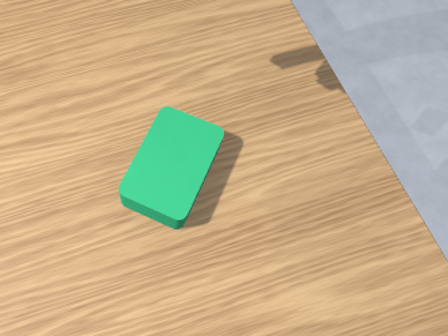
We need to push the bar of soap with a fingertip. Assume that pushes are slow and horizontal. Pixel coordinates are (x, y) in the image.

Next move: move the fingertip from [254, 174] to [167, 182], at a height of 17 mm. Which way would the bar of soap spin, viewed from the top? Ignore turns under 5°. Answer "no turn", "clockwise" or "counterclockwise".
clockwise

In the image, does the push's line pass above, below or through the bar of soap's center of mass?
Below it

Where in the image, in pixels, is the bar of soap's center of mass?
[171, 166]

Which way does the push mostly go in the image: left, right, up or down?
left
